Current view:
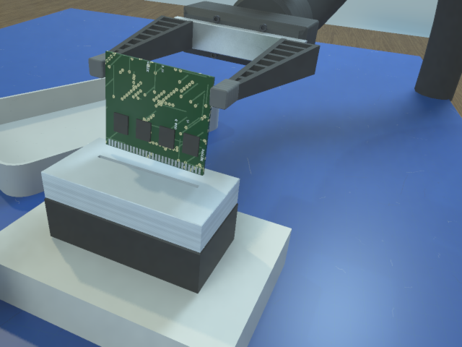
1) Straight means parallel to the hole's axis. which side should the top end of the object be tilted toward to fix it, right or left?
left

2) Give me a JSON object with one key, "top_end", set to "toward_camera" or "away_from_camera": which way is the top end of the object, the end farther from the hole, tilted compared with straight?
{"top_end": "away_from_camera"}

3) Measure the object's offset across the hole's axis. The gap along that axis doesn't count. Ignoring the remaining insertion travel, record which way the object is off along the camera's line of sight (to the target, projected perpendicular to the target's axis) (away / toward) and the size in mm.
Away, 5 mm

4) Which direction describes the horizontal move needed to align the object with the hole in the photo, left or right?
Left
